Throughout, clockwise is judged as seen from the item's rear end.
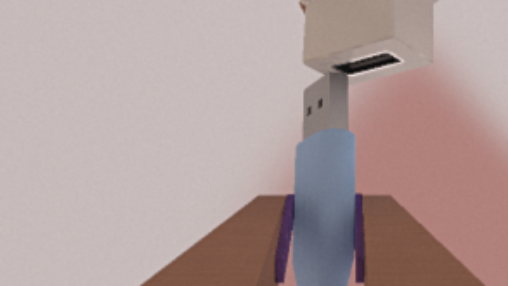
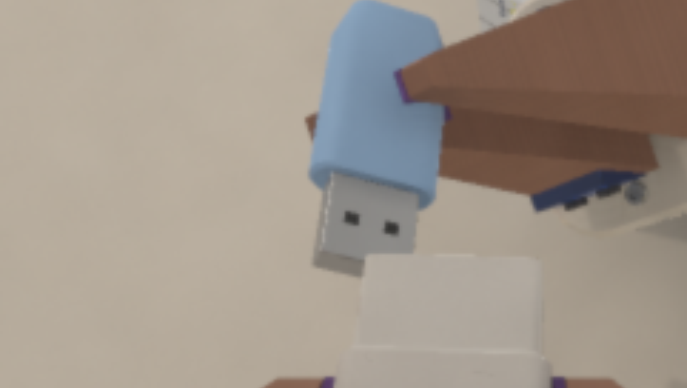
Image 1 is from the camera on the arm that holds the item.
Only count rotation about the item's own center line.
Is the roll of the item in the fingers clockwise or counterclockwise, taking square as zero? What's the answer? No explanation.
clockwise

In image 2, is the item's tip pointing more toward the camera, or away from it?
toward

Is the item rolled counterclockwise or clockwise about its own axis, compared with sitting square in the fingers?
clockwise
